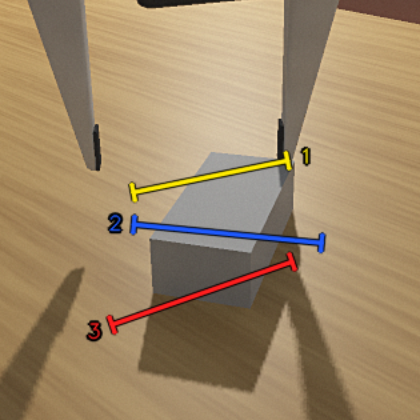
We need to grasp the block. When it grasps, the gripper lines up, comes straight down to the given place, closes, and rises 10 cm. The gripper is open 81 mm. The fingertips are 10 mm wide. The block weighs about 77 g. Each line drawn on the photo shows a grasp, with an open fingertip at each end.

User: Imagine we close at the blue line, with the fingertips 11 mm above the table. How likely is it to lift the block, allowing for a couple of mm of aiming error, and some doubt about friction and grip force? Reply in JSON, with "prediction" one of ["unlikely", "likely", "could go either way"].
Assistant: {"prediction": "likely"}
